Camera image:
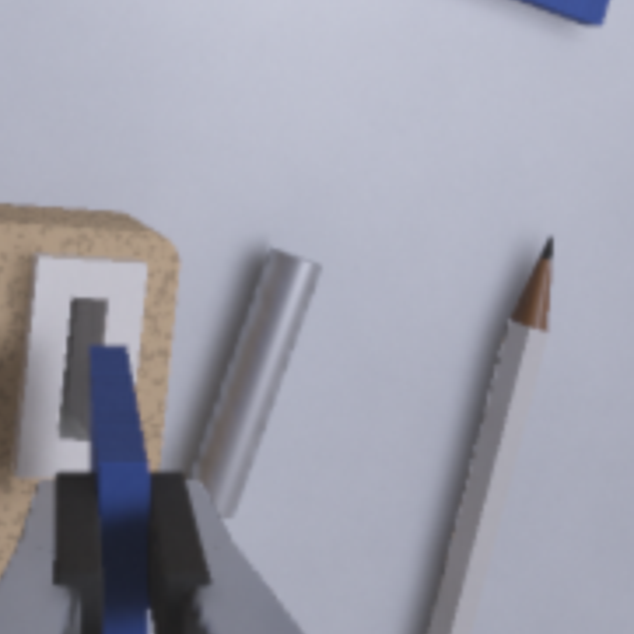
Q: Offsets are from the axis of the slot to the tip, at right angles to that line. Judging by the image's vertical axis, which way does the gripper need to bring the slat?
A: Up
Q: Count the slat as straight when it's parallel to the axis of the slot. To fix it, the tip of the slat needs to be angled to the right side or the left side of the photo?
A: It needs to be angled to the left side.
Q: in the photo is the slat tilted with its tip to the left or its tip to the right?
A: right
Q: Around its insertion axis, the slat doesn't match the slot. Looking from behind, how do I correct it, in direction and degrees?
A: Clockwise by 6°
